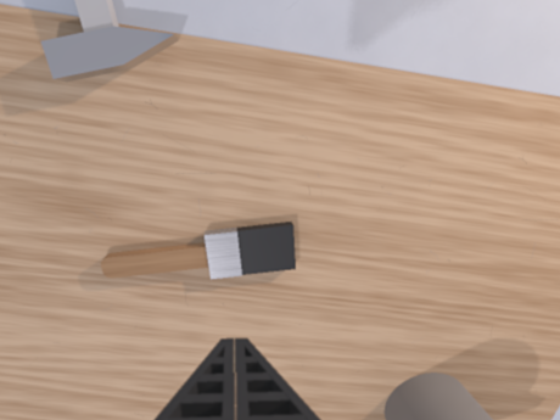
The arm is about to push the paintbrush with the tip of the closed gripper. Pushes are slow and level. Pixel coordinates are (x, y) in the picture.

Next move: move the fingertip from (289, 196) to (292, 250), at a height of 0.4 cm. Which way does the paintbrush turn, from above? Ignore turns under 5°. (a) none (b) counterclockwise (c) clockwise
c
